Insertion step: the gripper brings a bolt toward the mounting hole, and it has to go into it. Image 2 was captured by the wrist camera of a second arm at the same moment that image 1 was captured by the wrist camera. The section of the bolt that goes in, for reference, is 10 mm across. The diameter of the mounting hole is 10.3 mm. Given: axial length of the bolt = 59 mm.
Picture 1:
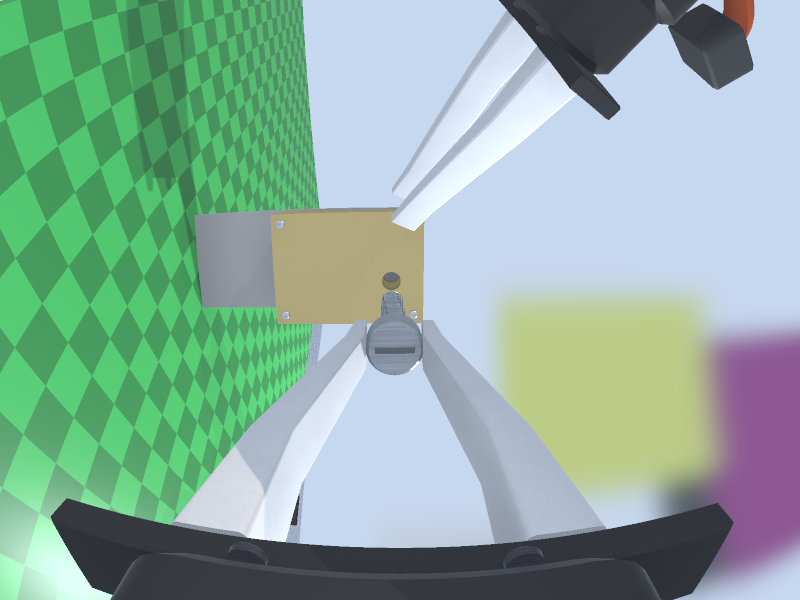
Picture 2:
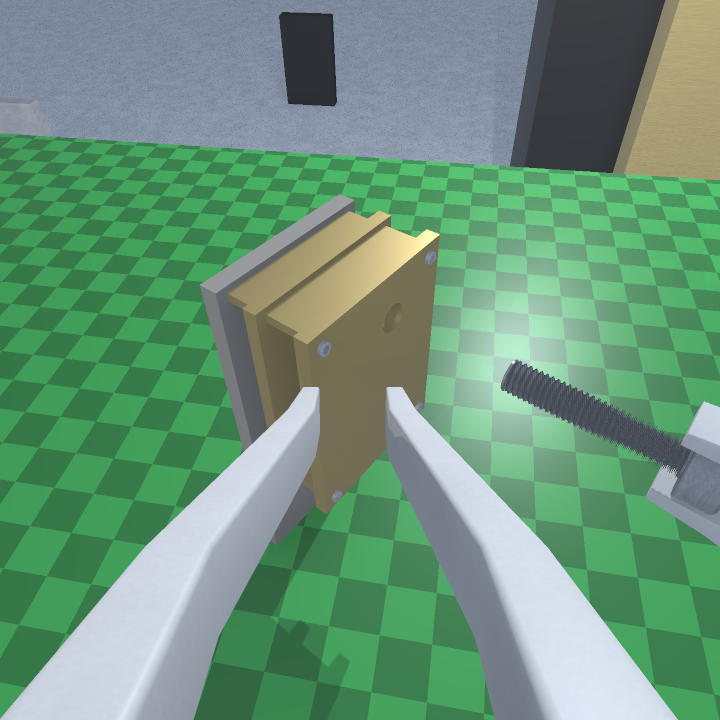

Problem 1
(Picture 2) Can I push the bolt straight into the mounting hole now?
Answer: Yes. It's lined up and straight, so slide it straight in.
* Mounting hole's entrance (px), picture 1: (391, 281)
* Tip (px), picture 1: (392, 301)
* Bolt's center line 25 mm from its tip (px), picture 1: (393, 318)
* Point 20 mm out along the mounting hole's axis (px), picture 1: (391, 290)
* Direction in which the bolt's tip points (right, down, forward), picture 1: [-0.03, -0.27, 0.96]
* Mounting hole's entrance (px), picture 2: (392, 318)
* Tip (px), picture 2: (508, 374)
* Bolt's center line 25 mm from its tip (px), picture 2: (594, 416)
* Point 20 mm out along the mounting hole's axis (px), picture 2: (447, 344)
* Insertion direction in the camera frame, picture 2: [-0.79, -0.43, 0.45]
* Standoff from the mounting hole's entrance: 40 mm
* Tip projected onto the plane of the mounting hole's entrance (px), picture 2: (392, 318)
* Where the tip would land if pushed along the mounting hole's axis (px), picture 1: (391, 281)
